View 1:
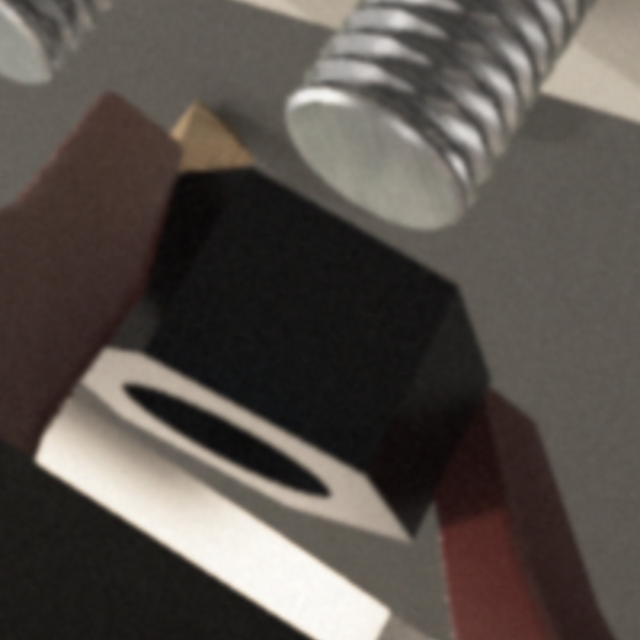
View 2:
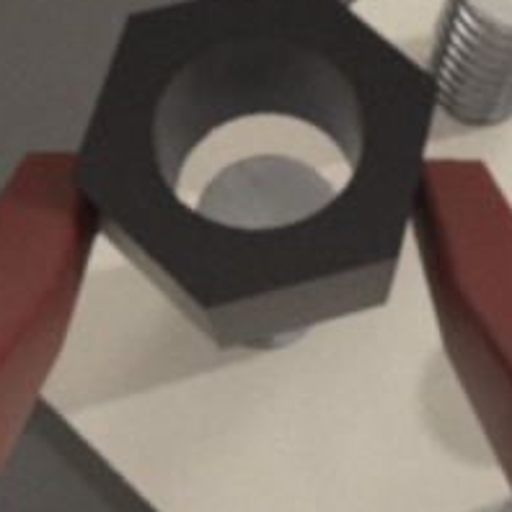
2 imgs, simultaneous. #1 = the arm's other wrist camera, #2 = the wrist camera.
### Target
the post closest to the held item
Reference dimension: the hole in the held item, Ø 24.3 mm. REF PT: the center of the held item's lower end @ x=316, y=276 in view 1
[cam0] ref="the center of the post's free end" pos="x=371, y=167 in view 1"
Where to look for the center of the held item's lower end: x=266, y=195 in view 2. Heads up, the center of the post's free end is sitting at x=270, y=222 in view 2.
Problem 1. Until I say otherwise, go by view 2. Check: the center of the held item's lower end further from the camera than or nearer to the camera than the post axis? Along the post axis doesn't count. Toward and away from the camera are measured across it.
nearer

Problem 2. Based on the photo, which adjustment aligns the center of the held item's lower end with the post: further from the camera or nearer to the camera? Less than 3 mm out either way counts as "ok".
ok

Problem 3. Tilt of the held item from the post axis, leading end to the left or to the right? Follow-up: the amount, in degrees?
right, 4°

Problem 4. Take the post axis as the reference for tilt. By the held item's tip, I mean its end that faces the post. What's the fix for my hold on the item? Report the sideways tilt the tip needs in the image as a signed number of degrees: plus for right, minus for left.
-4°
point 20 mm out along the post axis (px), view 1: x=277, y=309
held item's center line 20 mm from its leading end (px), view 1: x=228, y=438
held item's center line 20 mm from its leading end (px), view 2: x=258, y=131
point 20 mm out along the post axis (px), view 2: x=276, y=170
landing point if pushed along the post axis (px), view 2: x=262, y=231
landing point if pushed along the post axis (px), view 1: x=385, y=171
